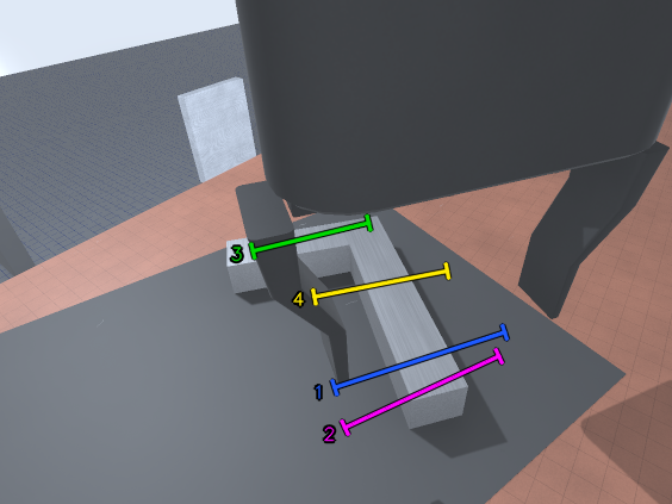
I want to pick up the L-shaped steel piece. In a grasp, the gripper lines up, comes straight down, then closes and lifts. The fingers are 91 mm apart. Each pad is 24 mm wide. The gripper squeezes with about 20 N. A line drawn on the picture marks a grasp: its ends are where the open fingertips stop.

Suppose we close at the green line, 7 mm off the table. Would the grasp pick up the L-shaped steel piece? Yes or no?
No
